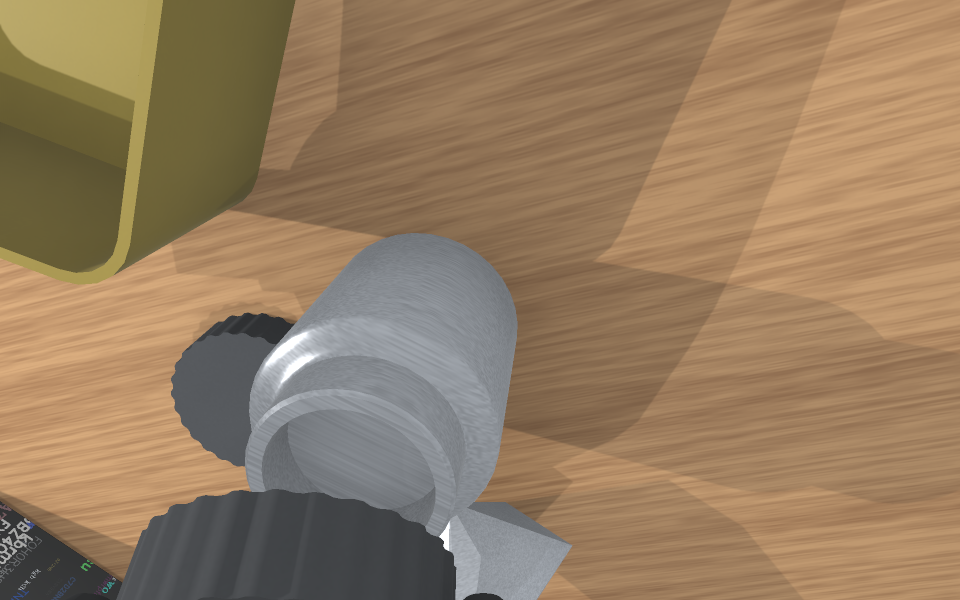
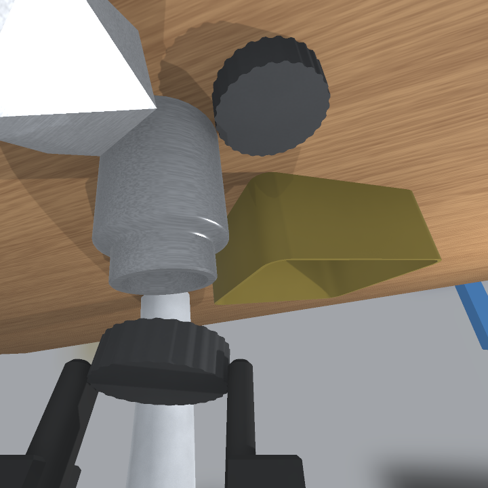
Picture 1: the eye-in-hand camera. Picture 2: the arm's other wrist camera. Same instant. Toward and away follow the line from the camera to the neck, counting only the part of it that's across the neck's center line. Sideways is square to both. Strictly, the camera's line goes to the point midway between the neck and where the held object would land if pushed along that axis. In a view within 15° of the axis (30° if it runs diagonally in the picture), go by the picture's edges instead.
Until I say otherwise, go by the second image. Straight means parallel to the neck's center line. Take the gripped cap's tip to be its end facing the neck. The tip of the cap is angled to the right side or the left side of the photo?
It is angled to the right side.

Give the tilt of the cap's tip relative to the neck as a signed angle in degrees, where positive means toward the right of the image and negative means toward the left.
+11.3°

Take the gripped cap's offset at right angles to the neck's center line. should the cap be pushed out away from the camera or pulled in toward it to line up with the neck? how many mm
pulled in toward the camera, 4.1 mm

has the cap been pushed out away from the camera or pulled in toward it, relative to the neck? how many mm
pushed out away from the camera, 4.1 mm

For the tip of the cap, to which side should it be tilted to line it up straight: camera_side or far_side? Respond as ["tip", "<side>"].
["tip", "camera_side"]

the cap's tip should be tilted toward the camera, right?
yes
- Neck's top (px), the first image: [347, 485]
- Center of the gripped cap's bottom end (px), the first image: [302, 565]
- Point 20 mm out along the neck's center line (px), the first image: [310, 566]
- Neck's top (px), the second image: [165, 283]
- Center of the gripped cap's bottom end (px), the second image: [167, 348]
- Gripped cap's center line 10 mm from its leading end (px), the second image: [162, 377]
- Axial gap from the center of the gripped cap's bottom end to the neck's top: 23.8 mm
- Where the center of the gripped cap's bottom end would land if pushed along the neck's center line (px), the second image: [166, 286]
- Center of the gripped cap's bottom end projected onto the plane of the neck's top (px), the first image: [349, 467]

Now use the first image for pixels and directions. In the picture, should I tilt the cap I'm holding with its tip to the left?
No

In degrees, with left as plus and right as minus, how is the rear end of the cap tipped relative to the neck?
-14.9°
